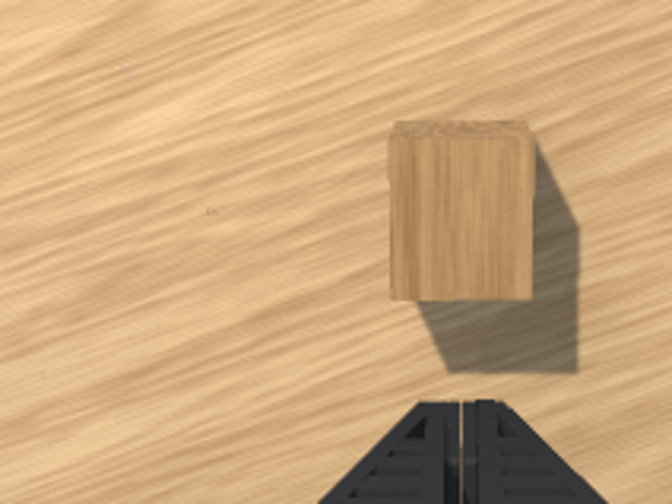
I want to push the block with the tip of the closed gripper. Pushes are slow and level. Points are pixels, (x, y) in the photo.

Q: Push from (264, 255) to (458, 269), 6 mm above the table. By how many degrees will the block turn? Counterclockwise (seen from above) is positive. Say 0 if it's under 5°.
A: 50
